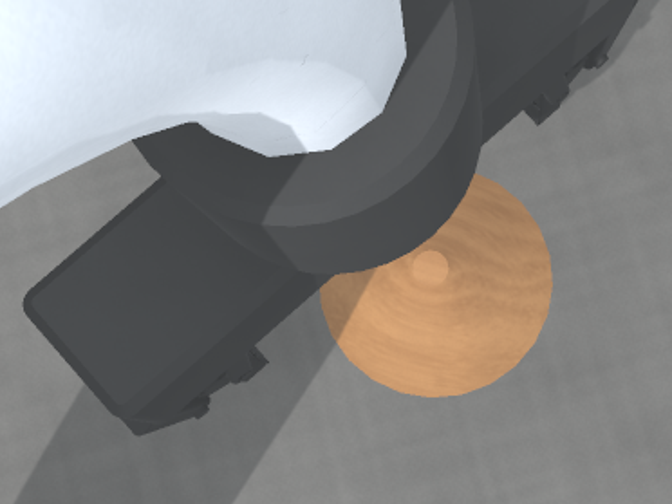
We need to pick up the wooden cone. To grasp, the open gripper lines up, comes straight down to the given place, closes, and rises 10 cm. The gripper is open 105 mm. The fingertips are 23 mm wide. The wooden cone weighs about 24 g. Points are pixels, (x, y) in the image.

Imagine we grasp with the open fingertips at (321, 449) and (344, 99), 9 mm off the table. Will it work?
No.
